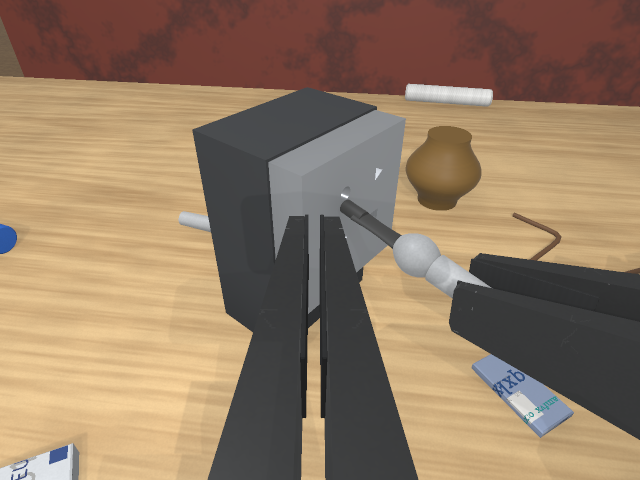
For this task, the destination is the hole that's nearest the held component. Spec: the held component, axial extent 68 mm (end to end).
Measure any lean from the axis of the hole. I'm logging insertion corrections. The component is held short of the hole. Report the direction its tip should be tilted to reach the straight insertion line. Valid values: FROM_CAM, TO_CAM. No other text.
TO_CAM
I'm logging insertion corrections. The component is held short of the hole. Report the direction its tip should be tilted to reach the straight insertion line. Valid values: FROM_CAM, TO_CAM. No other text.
TO_CAM
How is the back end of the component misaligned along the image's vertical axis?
Tilted down
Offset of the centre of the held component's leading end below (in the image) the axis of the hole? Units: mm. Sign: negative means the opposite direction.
4
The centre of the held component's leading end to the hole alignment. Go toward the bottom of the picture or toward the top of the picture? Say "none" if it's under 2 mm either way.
up
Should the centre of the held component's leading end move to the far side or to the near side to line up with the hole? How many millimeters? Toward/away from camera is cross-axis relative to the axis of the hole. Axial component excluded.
2 mm to the far side
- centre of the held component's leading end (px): [345, 205]
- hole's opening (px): [345, 193]
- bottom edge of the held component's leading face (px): [341, 212]
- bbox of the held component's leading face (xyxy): [339, 199, 350, 212]
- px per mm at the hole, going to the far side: 1.3
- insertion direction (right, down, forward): [-0.77, -0.39, 0.51]
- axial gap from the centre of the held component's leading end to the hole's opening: 3 mm
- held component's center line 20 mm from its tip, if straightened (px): [390, 225]
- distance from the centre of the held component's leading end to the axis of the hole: 5 mm
